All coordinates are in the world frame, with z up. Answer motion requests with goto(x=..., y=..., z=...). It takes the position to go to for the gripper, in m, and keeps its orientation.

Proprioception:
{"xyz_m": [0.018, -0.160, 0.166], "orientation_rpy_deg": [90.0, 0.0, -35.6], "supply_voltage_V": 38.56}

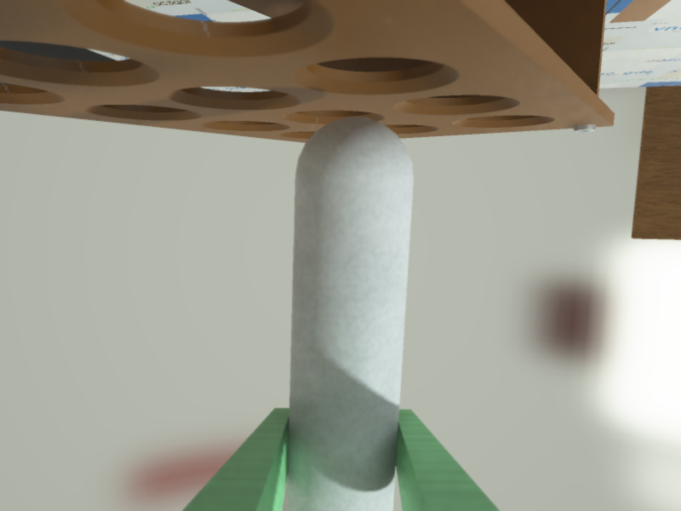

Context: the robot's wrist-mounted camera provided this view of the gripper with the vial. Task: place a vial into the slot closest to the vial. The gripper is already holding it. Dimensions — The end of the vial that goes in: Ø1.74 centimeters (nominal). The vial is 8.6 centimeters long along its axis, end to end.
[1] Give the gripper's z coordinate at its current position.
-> 0.166
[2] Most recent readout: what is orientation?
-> [90.0, 0.0, -35.6]
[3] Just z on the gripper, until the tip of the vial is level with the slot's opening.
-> goto(x=0.018, y=-0.160, z=0.161)
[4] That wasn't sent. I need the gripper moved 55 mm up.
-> goto(x=0.018, y=-0.160, z=0.221)
